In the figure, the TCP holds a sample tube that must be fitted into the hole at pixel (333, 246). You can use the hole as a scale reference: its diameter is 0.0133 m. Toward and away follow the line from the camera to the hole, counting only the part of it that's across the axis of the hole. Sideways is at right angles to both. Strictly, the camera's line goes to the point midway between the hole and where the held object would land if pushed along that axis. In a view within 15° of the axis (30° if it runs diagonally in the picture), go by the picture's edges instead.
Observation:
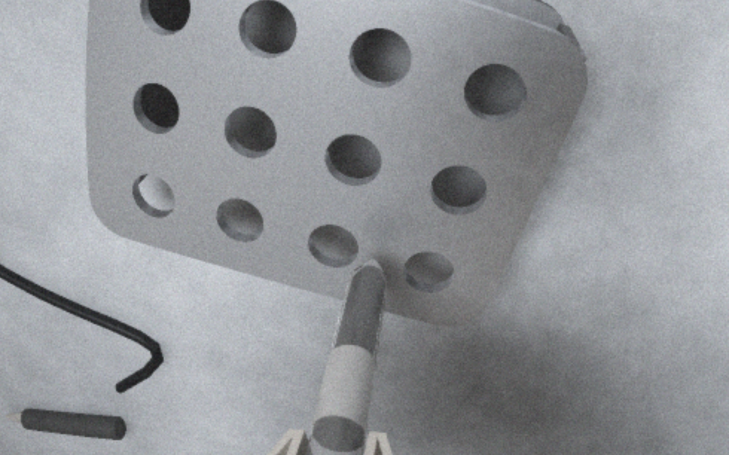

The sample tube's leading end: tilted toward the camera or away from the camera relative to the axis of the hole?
Away
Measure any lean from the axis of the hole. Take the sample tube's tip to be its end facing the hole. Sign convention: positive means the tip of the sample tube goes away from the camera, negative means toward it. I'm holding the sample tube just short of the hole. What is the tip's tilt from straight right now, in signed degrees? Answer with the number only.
6
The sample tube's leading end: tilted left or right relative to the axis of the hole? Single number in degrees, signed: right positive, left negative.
-1
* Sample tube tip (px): [372, 263]
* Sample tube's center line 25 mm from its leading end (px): [359, 325]
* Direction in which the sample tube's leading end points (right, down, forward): [-0.05, -0.54, 0.84]
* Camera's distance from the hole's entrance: 14.9 cm
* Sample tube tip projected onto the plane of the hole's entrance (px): [375, 252]
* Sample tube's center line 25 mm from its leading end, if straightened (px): [355, 333]
